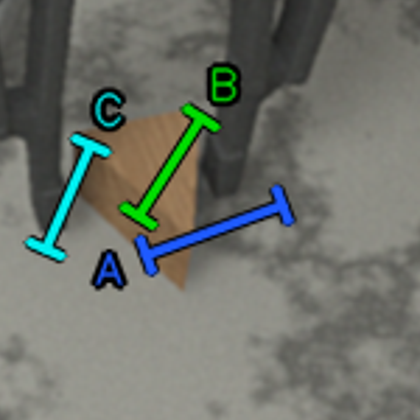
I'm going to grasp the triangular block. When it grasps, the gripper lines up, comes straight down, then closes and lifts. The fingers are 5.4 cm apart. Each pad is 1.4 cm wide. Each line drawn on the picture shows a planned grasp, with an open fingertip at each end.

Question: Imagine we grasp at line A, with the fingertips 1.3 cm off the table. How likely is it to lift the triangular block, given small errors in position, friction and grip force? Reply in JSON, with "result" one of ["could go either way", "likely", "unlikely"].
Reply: {"result": "likely"}
